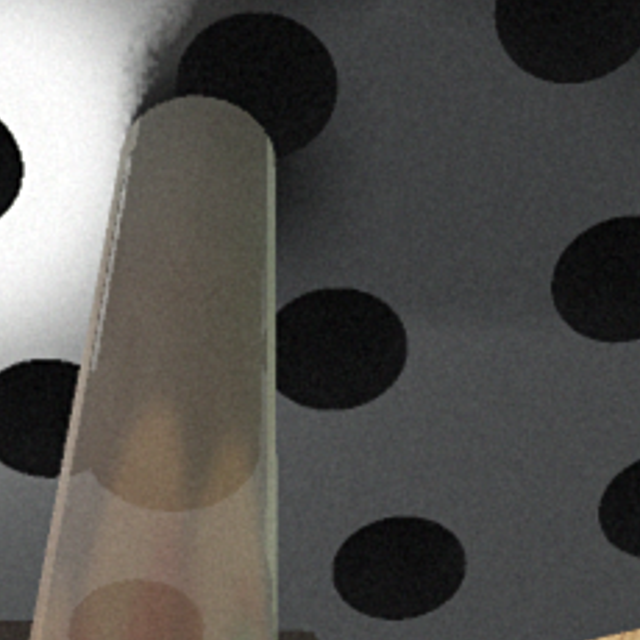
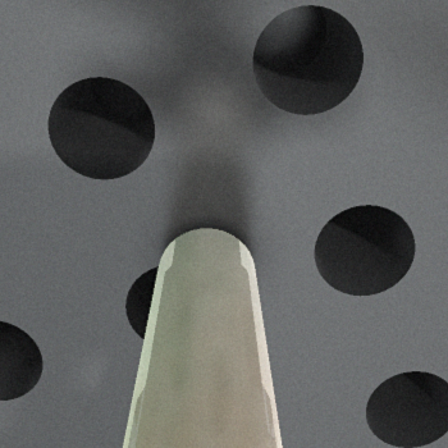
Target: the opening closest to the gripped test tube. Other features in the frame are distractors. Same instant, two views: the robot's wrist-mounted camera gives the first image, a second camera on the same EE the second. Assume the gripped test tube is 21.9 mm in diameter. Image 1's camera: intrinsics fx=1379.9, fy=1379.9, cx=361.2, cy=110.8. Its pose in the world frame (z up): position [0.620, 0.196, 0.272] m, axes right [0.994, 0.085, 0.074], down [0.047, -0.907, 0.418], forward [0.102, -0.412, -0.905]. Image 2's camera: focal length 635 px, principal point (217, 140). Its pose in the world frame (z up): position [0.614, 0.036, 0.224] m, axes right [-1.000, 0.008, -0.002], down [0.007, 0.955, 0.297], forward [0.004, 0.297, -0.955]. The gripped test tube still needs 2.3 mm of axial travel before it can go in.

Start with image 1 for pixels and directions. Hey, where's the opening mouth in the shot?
(256, 88)

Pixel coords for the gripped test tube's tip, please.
(198, 160)

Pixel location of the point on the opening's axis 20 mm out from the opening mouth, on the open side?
(257, 150)

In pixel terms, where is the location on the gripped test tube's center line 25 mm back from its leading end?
(189, 261)

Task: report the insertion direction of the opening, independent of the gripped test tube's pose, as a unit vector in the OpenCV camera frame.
[-0.07, -0.42, 0.91]

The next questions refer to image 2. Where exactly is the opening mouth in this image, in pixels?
(174, 308)

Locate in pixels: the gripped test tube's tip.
(206, 272)

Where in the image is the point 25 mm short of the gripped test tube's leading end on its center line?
(205, 328)

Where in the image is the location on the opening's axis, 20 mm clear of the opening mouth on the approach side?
(167, 361)

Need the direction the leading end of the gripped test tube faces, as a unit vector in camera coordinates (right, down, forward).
[-0.01, -0.23, 0.97]

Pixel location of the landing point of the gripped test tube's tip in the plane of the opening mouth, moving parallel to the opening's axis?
(206, 267)

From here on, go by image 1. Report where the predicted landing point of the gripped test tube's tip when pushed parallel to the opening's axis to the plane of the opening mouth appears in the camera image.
(198, 153)

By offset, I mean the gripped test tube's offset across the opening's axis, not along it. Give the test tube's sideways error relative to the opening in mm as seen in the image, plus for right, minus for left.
-8.0 mm

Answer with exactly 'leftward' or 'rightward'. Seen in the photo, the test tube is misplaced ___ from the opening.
leftward

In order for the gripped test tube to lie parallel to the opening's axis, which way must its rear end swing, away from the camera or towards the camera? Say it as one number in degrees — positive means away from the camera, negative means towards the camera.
-4.2

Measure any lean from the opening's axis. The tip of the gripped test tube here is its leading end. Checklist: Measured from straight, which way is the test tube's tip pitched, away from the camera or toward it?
The tip is pitched 4.2° toward the camera.

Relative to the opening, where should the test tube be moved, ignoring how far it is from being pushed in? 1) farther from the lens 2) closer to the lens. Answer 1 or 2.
2

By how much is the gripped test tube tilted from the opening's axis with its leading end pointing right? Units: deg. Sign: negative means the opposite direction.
0.6

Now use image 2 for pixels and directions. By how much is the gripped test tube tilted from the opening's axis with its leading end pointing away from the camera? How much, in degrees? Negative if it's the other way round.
4.2

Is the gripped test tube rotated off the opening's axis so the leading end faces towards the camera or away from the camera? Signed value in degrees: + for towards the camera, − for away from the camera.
-4.2
